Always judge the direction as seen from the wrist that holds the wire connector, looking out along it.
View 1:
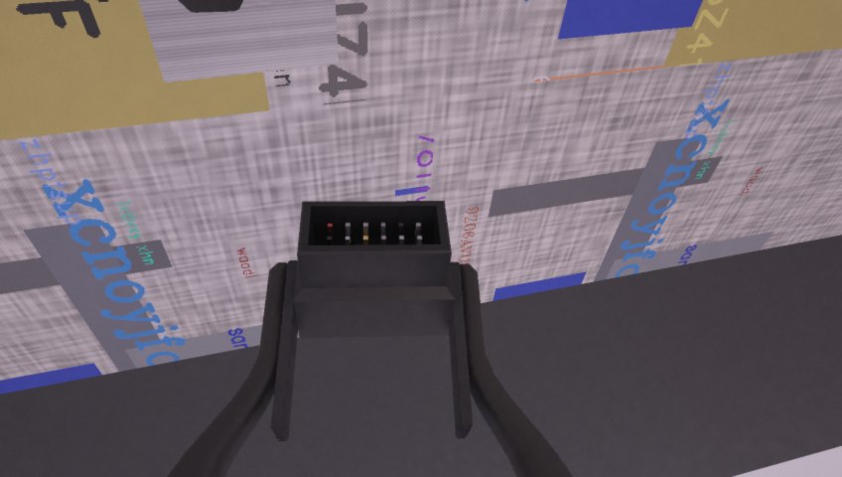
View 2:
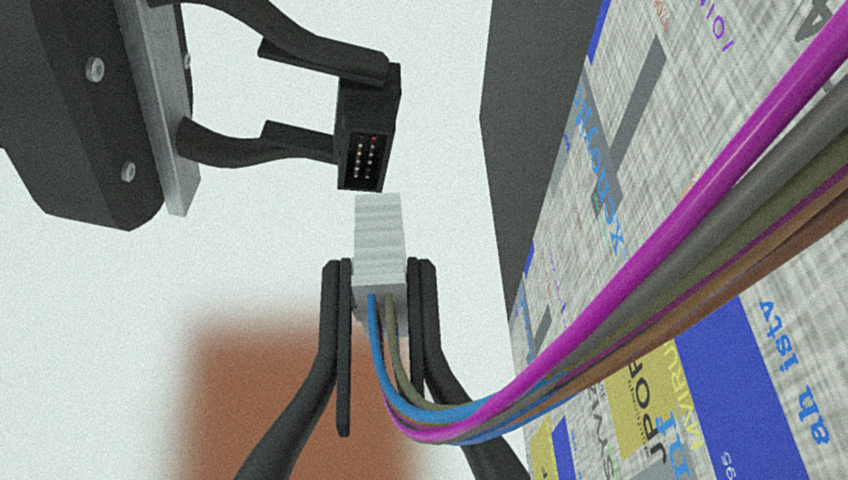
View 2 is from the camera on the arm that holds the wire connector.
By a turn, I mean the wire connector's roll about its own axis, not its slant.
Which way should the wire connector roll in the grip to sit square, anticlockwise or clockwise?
clockwise
